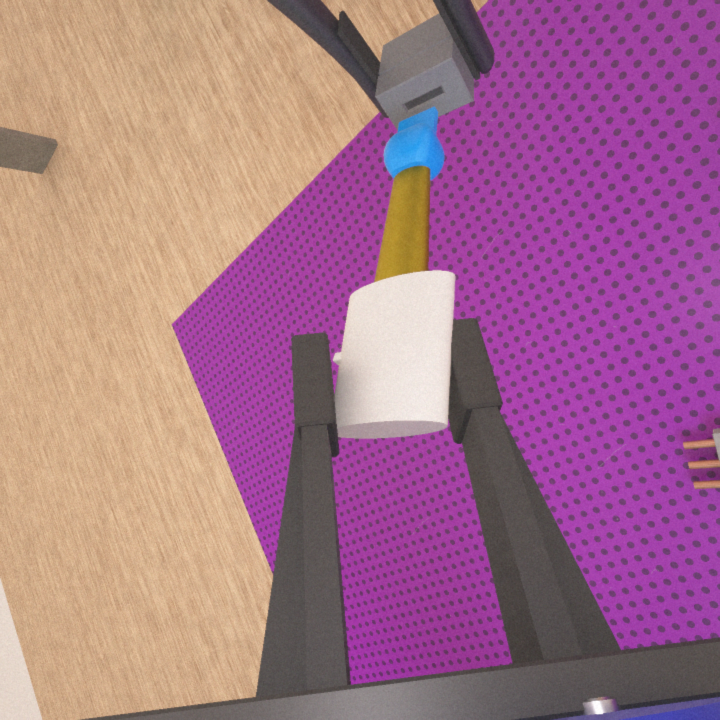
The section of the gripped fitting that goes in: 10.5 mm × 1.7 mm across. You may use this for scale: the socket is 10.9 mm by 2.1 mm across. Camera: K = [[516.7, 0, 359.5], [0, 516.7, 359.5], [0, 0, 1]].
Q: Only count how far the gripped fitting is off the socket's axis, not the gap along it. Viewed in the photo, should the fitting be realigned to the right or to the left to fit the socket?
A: Right

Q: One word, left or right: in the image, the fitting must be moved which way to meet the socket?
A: right

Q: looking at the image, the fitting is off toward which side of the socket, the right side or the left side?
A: the left side

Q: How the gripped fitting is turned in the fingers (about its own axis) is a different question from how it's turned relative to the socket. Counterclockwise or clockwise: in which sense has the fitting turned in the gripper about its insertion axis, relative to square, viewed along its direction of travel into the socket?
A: Counterclockwise

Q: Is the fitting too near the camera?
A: Yes

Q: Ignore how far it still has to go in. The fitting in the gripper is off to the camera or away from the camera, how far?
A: To the camera, 2 mm.

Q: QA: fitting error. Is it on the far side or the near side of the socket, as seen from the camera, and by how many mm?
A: Near side, 2 mm
